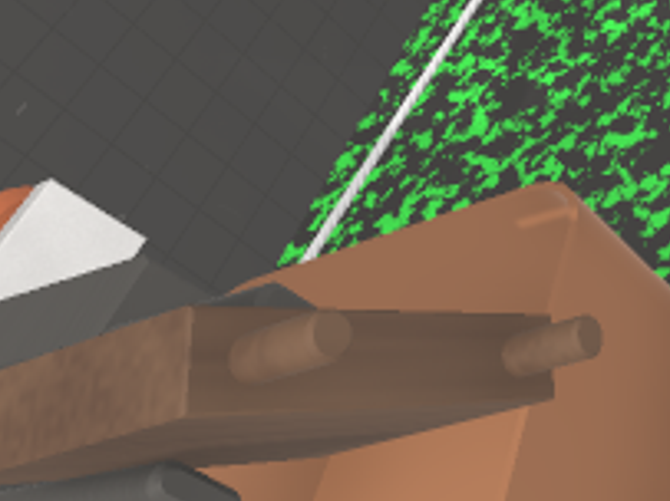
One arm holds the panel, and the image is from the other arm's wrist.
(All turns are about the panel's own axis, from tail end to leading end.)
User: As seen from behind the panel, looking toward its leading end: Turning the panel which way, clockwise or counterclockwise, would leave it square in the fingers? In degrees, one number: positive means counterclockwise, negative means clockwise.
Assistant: 28
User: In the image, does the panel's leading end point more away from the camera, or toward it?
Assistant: toward
